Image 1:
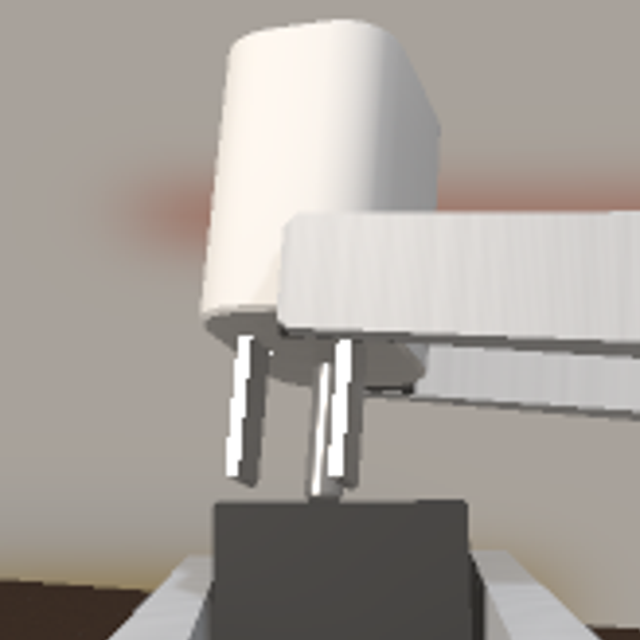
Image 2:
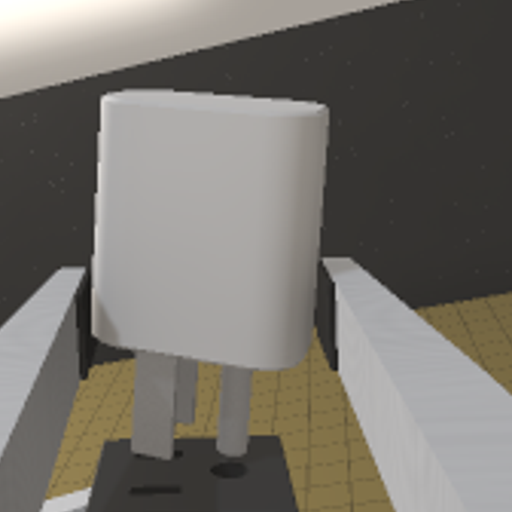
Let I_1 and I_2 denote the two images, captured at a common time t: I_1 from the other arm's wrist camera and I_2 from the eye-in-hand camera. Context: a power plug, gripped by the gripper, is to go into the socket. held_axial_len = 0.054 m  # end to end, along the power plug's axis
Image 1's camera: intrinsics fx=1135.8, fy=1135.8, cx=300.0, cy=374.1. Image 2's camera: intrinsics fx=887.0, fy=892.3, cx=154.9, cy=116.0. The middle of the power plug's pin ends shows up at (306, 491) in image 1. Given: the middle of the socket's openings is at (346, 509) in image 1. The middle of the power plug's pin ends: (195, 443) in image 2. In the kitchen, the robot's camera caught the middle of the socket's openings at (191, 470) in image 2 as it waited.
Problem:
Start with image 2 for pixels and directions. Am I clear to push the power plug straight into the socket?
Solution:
No. Tilt the power plug's back end 6° to the left and 4° away from the viewer, pivoting on its tip. Twist it 15° anticlockwise, as seen from its back end. Move the power plug 1 mm to the left and 5 mm toward the viewer. Then slide it straight in.
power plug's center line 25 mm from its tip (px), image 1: (322, 296)
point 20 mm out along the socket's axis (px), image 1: (345, 344)
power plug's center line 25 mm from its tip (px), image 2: (204, 288)
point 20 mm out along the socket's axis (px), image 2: (185, 339)
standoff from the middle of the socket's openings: 2 mm
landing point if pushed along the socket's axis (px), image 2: (195, 457)
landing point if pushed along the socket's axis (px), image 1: (306, 510)
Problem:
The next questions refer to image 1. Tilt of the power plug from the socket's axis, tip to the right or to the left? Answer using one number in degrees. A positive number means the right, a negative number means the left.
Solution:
-5
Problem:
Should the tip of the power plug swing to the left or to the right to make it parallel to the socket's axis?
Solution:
right
